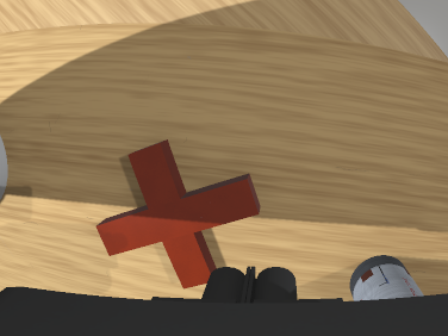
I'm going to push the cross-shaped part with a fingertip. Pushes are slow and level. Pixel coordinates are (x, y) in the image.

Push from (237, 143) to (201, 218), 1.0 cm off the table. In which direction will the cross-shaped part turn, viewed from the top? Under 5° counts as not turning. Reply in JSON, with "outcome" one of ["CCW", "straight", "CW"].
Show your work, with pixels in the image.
In the image, it goes mostly down.
The center of mass is at (174, 216).
The push's line passes right of the center of mass.
Pushing down, right of the center of mass, turns it clockwise.
Answer: {"outcome": "CW"}
